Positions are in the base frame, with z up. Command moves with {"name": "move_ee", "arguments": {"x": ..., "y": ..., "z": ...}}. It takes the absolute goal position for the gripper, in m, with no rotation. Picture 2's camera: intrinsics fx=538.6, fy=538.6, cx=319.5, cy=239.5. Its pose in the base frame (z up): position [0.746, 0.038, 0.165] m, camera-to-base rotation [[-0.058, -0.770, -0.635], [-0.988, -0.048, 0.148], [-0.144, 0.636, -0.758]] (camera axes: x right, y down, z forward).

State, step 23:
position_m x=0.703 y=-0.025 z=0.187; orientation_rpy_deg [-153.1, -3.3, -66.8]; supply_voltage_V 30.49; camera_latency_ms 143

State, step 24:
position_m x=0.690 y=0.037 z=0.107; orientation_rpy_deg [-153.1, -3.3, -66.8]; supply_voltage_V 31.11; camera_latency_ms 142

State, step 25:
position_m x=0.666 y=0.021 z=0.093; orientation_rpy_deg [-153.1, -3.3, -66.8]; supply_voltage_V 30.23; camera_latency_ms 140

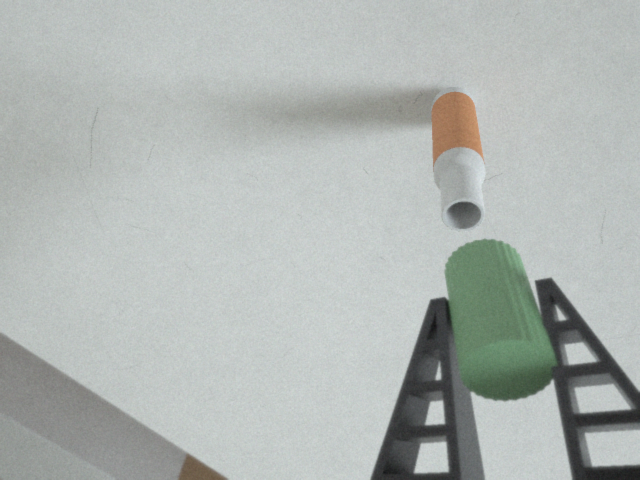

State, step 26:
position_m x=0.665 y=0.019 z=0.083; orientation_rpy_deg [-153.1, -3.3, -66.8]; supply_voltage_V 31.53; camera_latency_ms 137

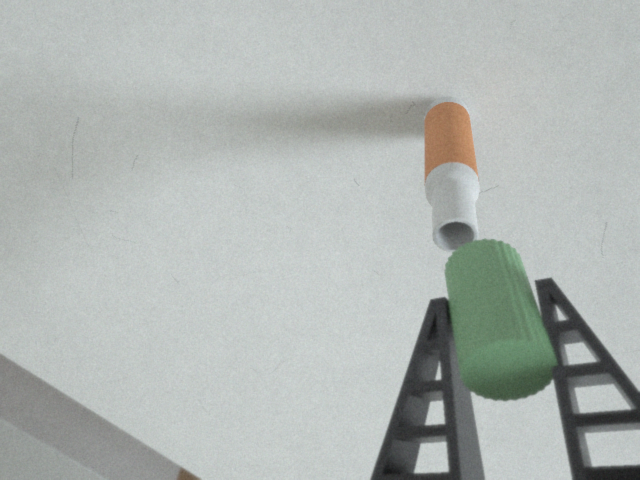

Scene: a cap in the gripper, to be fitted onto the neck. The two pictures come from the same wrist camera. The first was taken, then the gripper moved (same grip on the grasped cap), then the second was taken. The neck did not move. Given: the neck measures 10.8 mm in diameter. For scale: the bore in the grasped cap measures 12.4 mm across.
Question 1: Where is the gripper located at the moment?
x=0.665 y=0.019 z=0.083
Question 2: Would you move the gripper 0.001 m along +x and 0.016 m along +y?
{"name": "move_ee", "arguments": {"x": 0.666, "y": 0.035, "z": 0.083}}
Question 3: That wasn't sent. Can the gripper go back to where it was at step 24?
{"name": "move_ee", "arguments": {"x": 0.690, "y": 0.037, "z": 0.107}}
